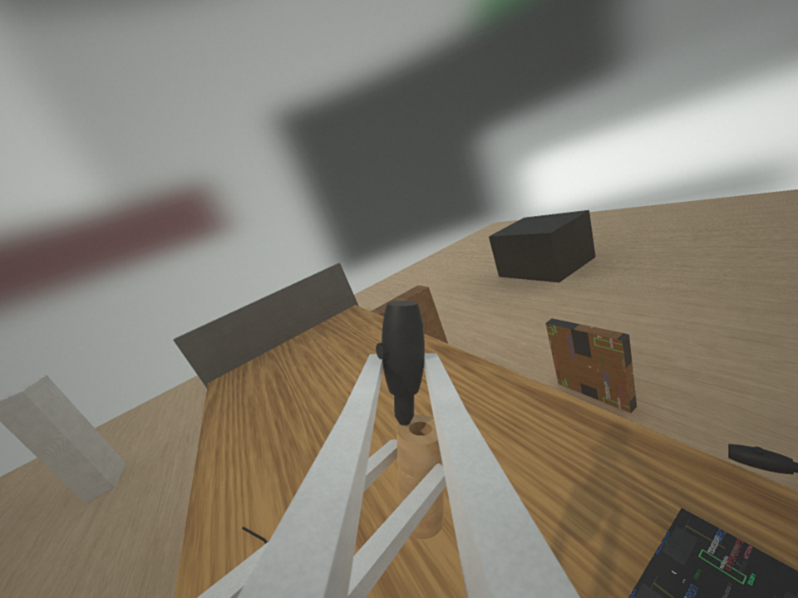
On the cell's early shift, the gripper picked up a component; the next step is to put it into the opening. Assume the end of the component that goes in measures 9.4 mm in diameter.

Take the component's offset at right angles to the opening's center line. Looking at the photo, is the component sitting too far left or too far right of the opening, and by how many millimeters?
Too far left, 7.4 mm
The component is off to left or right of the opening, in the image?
Left
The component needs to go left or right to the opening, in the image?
Right
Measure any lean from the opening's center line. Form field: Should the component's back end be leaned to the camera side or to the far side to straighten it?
The back end should be leaned 3° to the camera side.
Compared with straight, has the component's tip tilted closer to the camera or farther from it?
Closer to the camera.
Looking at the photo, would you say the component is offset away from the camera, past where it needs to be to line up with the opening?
Yes
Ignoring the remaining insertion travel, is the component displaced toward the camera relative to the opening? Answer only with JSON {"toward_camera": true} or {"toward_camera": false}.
{"toward_camera": false}
